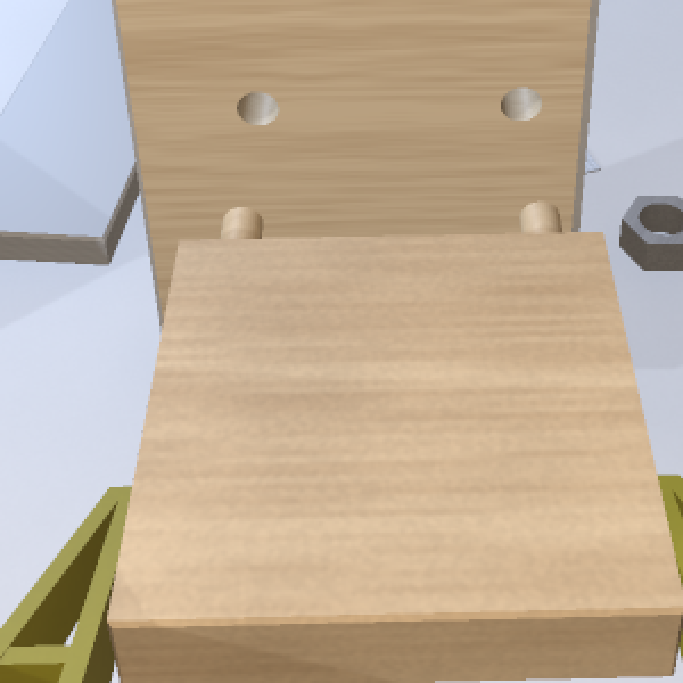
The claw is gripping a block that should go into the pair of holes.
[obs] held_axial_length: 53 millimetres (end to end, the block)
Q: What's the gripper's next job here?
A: It's lined up and straight, so slide it straight in.

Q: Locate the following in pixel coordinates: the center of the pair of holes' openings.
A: (389, 106)

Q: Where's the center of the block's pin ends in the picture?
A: (391, 216)

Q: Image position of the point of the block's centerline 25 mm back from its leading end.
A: (394, 382)

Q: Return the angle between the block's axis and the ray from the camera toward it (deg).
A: 40.9

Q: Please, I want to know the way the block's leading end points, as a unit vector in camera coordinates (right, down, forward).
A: [-0.02, -0.53, 0.85]

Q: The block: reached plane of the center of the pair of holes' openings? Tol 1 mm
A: no

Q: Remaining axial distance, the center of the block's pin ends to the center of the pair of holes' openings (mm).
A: 21.5 mm

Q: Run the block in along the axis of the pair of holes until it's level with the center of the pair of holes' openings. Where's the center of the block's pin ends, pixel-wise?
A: (389, 106)
